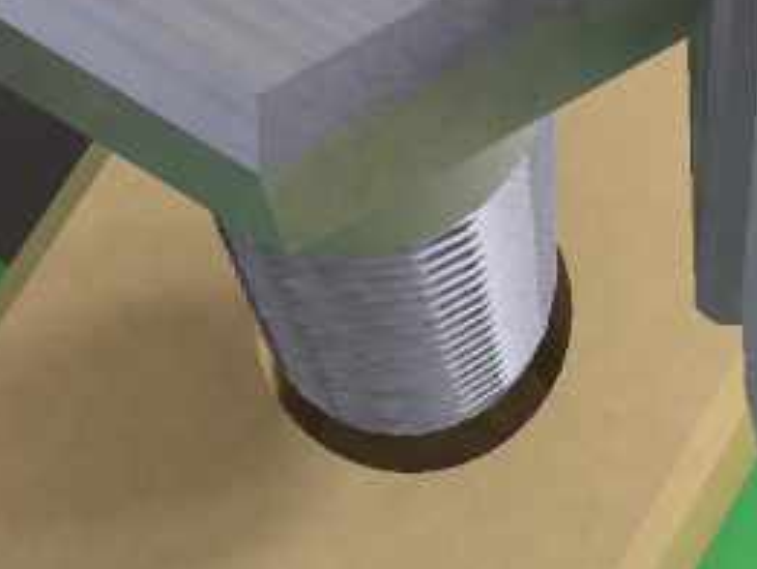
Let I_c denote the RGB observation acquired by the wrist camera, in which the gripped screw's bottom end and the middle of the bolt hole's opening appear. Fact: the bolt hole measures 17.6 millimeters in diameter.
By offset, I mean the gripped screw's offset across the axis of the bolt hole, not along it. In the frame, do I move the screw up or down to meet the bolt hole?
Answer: up
